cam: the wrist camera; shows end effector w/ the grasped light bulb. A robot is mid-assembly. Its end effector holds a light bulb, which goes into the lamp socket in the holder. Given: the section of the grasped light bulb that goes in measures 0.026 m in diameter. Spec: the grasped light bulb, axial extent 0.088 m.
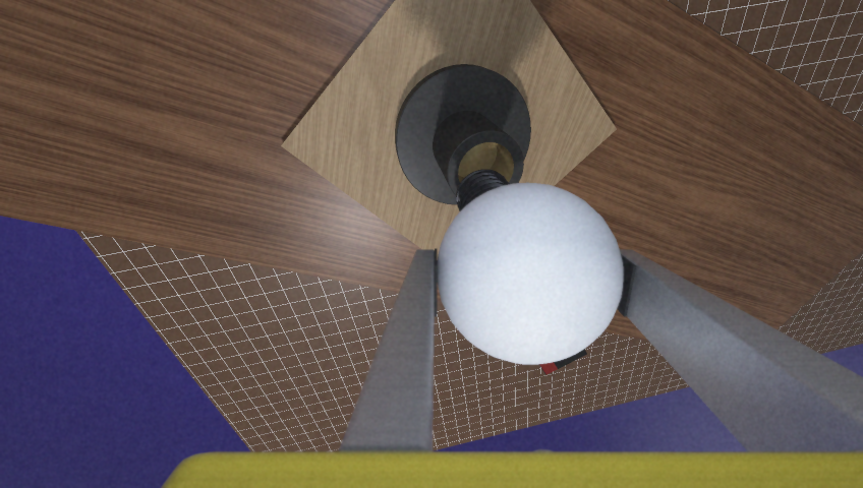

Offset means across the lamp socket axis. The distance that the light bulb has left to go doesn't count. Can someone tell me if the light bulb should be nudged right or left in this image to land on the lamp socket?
It should be nudged right.
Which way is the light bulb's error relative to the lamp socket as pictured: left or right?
Left
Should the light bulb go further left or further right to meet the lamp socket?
right
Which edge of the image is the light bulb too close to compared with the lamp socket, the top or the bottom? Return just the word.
bottom
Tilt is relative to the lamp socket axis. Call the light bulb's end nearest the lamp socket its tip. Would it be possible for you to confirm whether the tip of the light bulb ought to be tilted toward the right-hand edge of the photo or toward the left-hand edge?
It ought to be tilted toward the left-hand edge.
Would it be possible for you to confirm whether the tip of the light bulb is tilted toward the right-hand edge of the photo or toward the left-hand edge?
It is tilted toward the right-hand edge.
